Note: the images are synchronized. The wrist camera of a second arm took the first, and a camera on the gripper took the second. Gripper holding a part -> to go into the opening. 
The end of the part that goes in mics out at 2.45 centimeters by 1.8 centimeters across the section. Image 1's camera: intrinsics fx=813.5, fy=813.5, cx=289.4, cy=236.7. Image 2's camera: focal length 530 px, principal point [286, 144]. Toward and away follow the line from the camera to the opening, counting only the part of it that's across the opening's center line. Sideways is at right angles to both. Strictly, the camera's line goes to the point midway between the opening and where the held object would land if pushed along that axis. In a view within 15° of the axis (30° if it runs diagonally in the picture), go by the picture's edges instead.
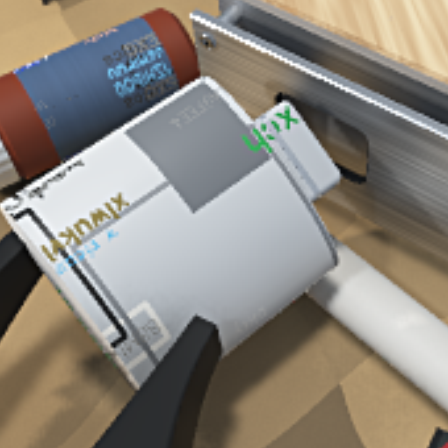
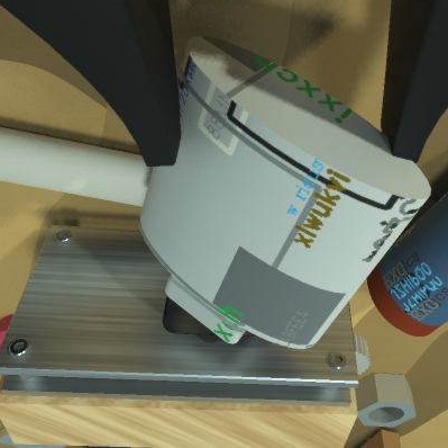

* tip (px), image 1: [304, 147]
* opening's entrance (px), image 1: [320, 139]
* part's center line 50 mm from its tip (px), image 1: [146, 260]
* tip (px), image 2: [215, 298]
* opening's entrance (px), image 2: [216, 300]
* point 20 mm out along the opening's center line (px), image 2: [217, 257]
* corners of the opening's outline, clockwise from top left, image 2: [173, 267], [263, 272], [262, 335], [162, 331]
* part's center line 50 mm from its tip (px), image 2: [273, 177]
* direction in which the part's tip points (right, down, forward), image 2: [-0.34, 0.71, 0.61]
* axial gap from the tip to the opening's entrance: 7.8 mm
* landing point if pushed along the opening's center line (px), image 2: [214, 313]
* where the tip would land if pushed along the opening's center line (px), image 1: [320, 128]
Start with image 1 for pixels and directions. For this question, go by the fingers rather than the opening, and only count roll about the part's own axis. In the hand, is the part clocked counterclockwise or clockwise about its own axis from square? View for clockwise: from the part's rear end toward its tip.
clockwise
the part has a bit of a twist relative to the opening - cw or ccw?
cw
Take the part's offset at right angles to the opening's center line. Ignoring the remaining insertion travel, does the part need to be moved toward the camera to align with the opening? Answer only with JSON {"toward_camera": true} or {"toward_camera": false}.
{"toward_camera": false}
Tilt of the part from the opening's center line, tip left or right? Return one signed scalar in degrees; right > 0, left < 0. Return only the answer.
12.8
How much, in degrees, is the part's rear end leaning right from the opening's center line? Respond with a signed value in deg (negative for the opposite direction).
-12.8
